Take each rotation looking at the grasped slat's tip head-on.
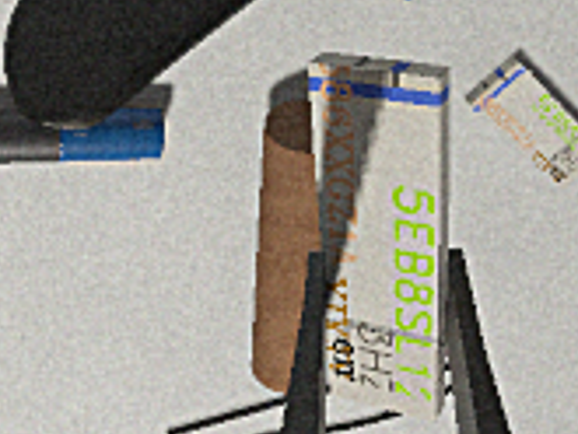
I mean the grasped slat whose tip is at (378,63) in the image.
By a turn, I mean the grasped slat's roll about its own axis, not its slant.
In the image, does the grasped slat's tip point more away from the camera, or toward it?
toward
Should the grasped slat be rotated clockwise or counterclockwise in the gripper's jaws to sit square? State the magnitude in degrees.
counterclockwise, 24°
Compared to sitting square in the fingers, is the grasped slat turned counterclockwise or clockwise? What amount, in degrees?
clockwise, 24°
